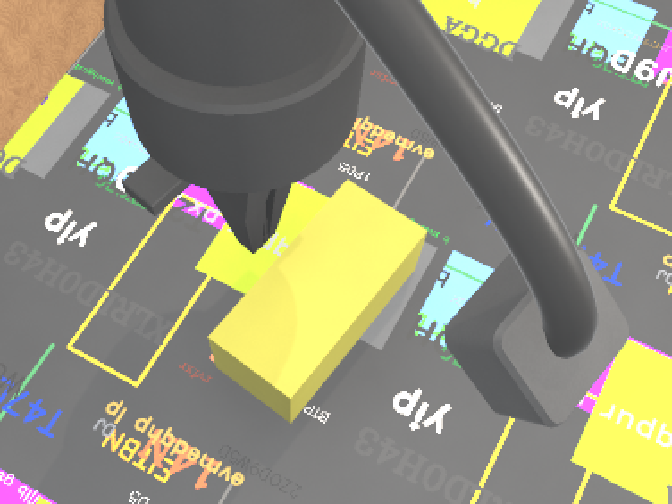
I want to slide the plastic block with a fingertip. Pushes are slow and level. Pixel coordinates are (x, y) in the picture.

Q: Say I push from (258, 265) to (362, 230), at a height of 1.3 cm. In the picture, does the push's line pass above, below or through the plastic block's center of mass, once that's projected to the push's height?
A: Above it

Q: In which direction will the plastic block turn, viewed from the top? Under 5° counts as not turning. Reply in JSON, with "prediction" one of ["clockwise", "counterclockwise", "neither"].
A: {"prediction": "clockwise"}
